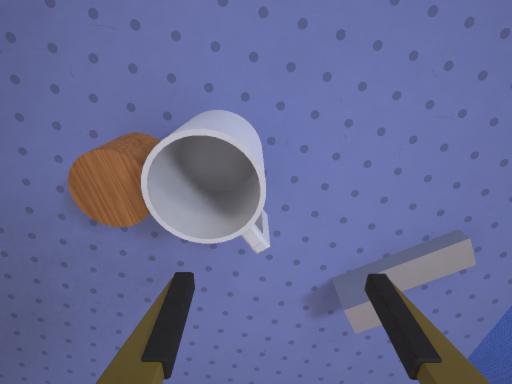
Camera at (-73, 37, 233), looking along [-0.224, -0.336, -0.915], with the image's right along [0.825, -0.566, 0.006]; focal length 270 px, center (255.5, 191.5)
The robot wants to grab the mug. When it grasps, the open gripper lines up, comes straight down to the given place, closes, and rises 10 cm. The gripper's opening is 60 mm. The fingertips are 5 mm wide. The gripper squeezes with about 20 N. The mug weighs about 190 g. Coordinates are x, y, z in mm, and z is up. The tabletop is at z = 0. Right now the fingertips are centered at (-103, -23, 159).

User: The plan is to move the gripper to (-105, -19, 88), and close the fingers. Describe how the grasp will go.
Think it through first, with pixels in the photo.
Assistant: Open fingertips: (212, 191) and (314, 192)
Their height above the table: 88 mm
Way in: clear.
Between the pads: nothing. They close 5 mm short of it.
Answer: The fingers miss it, and close on air.
